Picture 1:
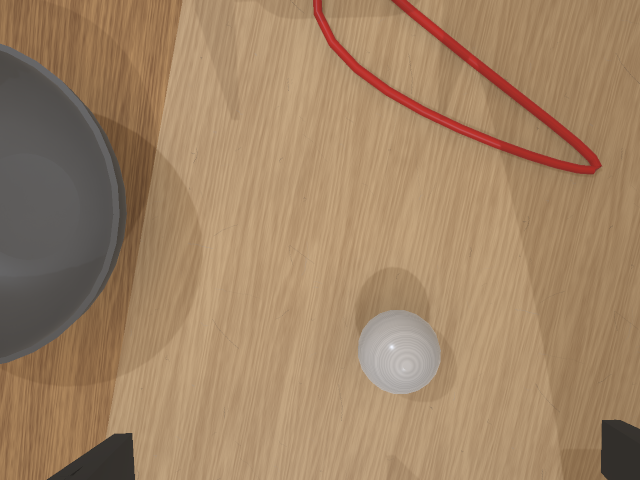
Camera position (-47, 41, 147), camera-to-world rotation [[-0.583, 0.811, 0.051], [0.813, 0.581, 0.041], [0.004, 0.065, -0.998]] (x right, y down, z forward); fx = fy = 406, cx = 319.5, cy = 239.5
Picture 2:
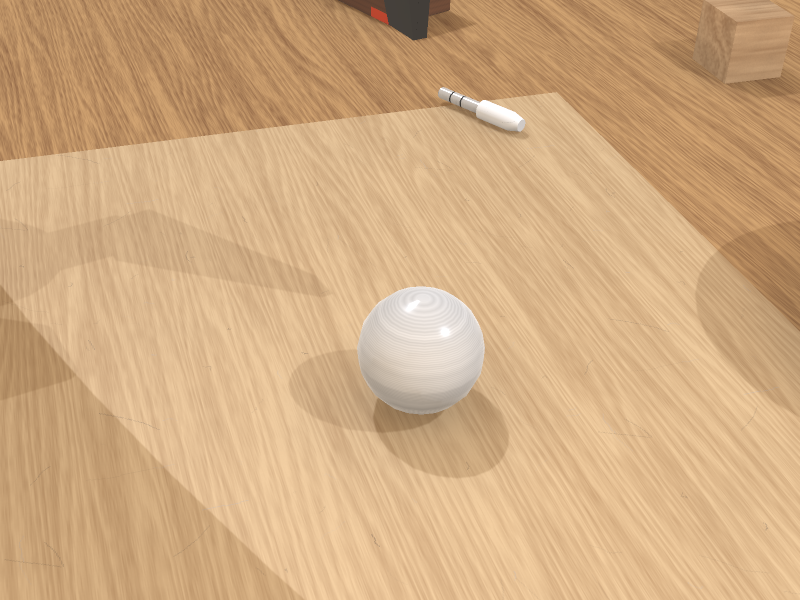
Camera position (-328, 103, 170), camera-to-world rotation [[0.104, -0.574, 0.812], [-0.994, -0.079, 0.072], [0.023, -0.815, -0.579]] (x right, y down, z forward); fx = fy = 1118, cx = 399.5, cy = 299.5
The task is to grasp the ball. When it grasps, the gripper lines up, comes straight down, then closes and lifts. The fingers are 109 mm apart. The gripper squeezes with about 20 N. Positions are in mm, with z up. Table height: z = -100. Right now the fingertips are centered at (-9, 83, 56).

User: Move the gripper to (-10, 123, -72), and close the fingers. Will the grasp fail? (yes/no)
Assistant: no
